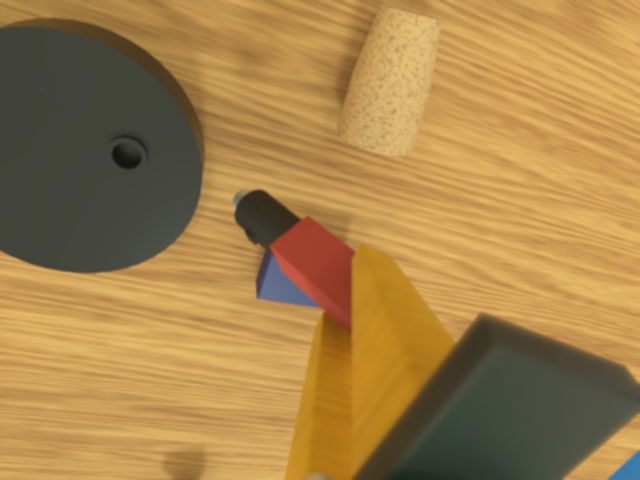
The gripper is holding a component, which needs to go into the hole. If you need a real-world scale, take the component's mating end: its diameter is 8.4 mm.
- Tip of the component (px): (241, 199)
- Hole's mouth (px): (126, 156)
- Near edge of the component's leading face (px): (244, 189)
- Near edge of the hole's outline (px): (128, 143)
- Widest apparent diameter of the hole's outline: 31 px
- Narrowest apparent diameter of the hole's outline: 25 px
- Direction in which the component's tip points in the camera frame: [-0.65, -0.52, 0.55]
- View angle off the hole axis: 25°
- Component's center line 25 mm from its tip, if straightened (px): (243, 236)
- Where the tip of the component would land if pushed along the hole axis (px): (241, 186)

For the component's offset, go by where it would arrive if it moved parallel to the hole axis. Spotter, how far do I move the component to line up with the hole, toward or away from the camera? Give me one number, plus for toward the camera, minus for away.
+1.3 mm

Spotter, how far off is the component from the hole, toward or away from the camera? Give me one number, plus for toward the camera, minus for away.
-1.3 mm

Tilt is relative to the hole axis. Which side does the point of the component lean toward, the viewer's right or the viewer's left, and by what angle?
The viewer's left, 33°

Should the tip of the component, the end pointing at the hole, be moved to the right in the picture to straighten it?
Yes
